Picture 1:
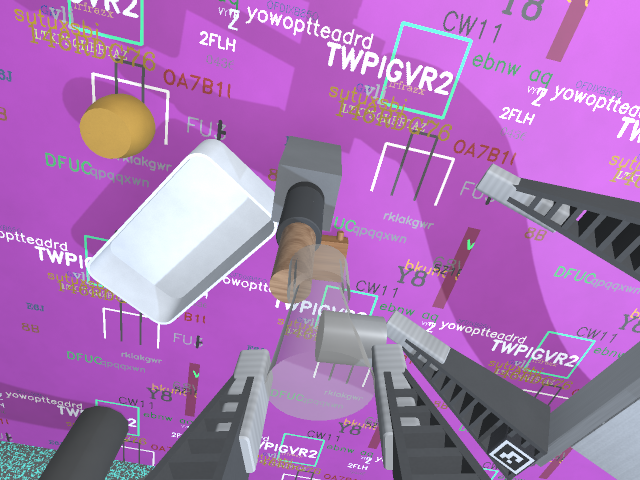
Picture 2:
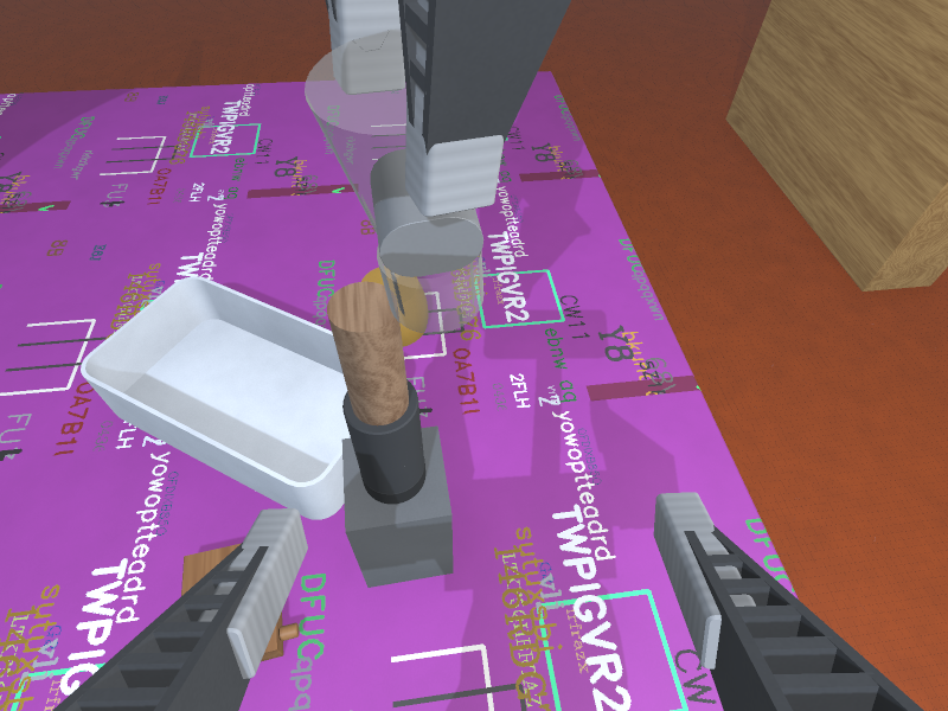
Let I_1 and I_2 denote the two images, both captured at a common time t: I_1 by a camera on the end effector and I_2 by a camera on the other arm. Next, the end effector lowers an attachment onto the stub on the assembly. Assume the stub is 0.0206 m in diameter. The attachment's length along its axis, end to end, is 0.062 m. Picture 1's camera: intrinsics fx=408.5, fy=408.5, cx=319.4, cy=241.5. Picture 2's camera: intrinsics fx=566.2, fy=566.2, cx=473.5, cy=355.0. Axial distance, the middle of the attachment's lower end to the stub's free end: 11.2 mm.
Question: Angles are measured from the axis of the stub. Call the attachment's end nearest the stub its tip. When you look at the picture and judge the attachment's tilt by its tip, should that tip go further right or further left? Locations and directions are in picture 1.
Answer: The tip should go further right.

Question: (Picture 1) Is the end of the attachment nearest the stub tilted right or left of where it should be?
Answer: left

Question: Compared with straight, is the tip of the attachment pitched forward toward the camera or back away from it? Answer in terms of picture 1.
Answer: The tip is pitched forward toward the camera.

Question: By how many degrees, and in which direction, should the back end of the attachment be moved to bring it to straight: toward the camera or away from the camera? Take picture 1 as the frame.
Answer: 5°, toward the camera

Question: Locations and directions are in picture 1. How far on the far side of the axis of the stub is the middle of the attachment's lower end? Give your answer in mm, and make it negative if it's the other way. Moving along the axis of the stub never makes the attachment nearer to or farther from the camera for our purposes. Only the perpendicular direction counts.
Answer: -20
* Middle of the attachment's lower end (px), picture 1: x=318, y=267
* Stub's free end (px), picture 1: x=290, y=286
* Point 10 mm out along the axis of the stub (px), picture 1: x=288, y=299
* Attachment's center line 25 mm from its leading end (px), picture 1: x=319, y=307
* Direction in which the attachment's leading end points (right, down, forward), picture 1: [-0.01, -0.57, 0.82]
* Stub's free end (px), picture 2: x=362, y=305
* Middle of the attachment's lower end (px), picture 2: x=436, y=296
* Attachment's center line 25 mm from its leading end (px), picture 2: x=425, y=227
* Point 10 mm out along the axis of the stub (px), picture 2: x=357, y=281
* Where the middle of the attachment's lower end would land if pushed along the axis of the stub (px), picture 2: x=437, y=324
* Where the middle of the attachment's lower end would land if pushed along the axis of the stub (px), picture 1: x=319, y=254

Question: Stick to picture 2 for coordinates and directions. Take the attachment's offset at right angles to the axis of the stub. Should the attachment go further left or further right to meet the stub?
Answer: left

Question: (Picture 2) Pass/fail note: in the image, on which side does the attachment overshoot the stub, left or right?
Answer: Right
